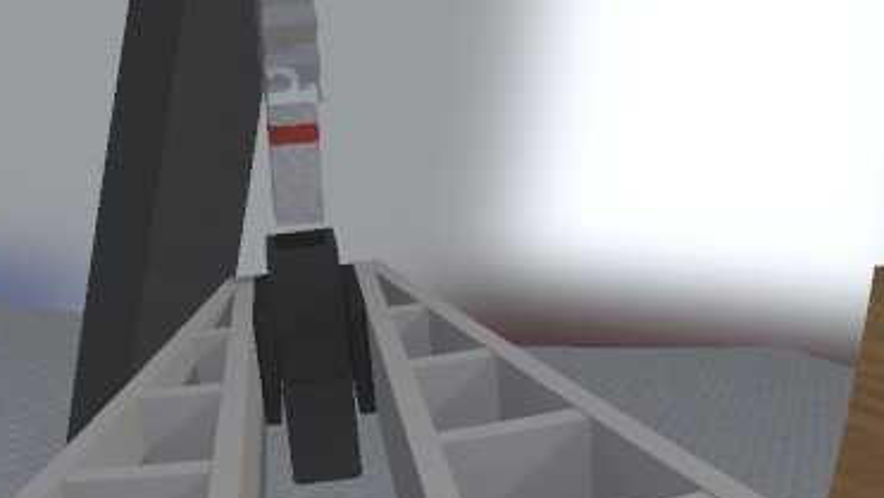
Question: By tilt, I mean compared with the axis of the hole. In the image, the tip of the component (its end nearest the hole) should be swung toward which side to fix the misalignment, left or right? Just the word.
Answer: right
